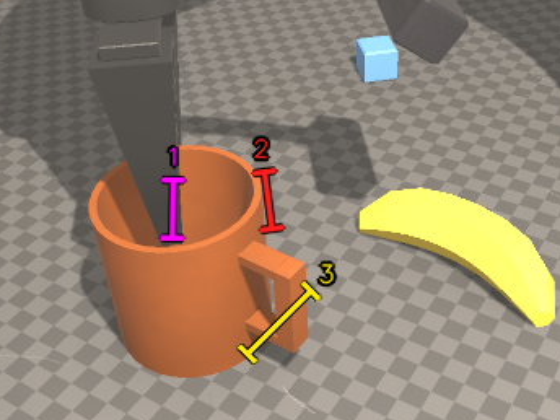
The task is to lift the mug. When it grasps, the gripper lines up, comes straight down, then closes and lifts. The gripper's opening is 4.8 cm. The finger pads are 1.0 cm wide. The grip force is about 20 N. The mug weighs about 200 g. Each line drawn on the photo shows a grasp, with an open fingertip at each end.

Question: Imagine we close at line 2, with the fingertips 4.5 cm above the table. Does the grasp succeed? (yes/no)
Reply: no
